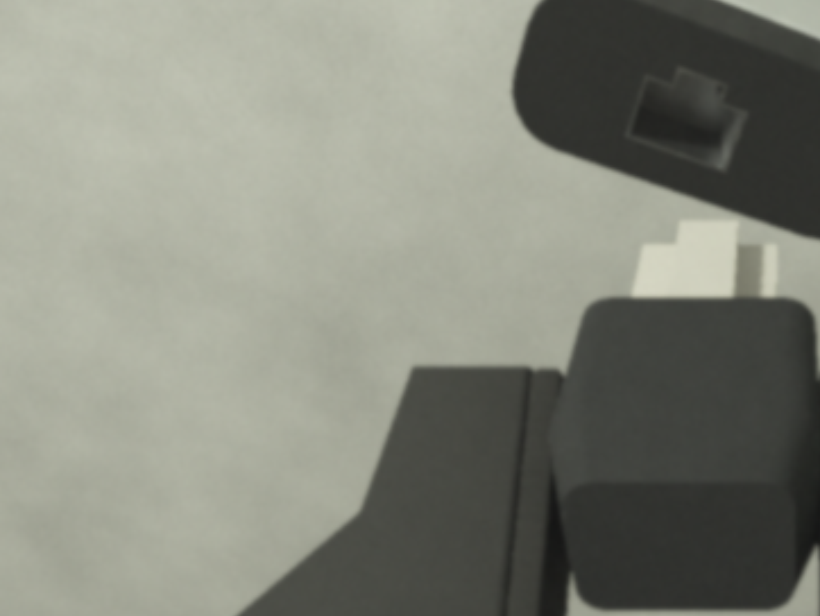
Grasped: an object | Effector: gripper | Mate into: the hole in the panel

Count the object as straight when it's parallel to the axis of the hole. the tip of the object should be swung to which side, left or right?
left
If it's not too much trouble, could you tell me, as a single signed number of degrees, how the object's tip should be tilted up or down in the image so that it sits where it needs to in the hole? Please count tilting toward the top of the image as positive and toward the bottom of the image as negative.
-7°
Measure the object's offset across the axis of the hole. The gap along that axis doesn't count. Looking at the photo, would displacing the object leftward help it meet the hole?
Yes
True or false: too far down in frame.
True
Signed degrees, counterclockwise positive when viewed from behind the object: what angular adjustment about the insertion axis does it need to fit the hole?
-21
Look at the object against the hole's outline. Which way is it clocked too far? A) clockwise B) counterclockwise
B
